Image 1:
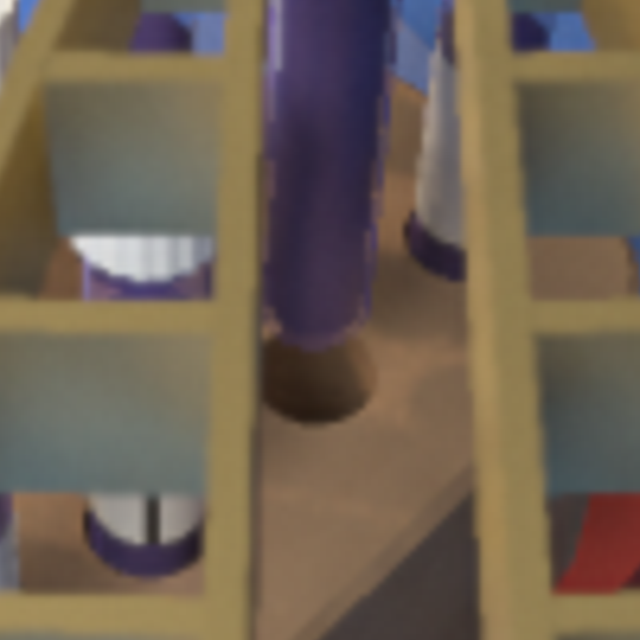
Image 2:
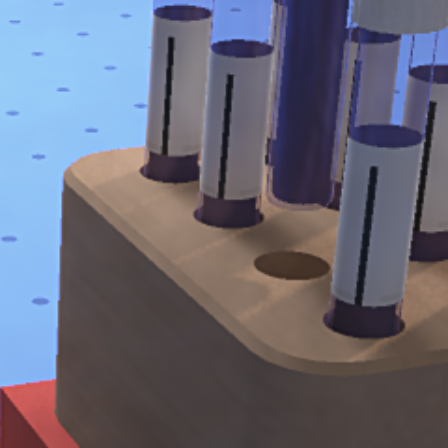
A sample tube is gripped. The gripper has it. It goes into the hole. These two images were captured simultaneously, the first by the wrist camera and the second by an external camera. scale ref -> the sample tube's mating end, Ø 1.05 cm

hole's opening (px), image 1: (314,373)
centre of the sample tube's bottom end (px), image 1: (313,307)
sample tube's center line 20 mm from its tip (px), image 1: (323,171)
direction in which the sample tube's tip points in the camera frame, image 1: [-0.05, 0.78, 0.63]
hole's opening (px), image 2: (291,265)
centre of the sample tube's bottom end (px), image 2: (298,200)
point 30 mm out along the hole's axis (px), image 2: (309,85)
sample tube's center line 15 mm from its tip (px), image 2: (307,109)
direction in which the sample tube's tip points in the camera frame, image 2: [0.02, 0.88, 0.47]
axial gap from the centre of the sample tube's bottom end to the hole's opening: 0.0109 m
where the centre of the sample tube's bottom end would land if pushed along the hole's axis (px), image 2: (292,263)
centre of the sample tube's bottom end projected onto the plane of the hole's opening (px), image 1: (307,374)
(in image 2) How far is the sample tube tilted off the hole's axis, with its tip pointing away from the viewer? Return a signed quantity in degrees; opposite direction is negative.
0
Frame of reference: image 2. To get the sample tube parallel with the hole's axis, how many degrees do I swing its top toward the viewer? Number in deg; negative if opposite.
0
